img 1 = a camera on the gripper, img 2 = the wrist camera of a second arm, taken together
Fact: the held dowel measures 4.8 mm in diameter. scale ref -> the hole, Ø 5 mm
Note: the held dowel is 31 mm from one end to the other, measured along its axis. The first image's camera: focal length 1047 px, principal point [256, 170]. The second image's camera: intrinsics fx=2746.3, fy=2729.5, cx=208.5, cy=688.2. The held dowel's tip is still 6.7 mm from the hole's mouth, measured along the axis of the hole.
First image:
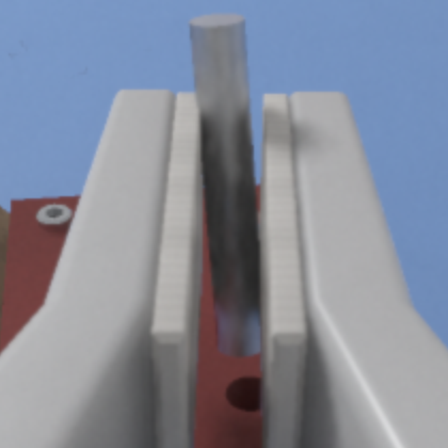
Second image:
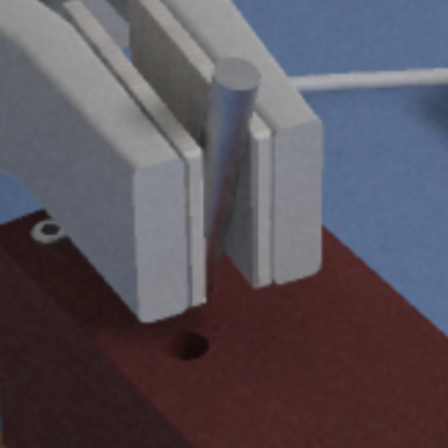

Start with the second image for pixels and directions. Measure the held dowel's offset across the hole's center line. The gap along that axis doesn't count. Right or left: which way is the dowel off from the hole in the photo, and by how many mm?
Right, 0.7 mm
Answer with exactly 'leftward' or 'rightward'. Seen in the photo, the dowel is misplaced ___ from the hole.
rightward
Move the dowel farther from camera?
No
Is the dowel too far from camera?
Yes
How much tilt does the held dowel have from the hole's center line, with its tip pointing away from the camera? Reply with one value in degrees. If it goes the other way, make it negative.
8
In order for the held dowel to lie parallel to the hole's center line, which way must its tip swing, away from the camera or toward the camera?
Toward
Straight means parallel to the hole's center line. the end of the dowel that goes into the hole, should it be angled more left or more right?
right
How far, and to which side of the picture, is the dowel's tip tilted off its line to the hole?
9° to the left
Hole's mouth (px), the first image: [250, 393]
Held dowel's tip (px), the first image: [241, 344]
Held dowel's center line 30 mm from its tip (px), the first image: [218, 36]
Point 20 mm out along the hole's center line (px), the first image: [254, 227]
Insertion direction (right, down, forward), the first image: [-0.02, 0.85, 0.53]
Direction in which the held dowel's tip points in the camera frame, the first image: [0.06, 0.93, 0.36]
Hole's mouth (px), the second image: [186, 345]
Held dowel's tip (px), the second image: [192, 292]
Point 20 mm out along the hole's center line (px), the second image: [183, 196]
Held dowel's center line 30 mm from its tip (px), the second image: [234, 84]
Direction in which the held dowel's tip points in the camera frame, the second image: [-0.15, 0.58, 0.81]
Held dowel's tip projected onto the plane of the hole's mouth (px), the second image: [192, 341]
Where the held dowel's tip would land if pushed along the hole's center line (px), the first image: [240, 396]
